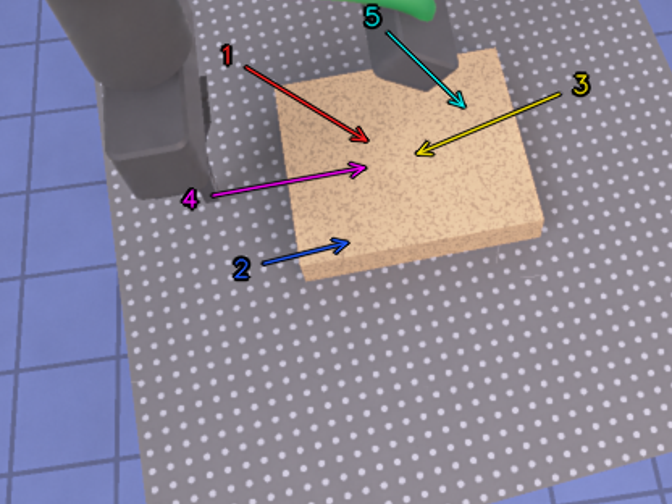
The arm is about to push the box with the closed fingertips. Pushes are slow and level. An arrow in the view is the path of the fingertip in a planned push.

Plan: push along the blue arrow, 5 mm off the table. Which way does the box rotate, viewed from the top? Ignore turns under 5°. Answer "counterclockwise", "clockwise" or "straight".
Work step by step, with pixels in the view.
The push goes from (263, 263) to (346, 242).
In the view, it goes mostly right.
The center of mass is at (404, 160). Projected to the push's height, it's at (404, 165).
The push's line passes below the center of mass.
Pushing right, below the center of mass, turns it counterclockwise.
Answer: counterclockwise
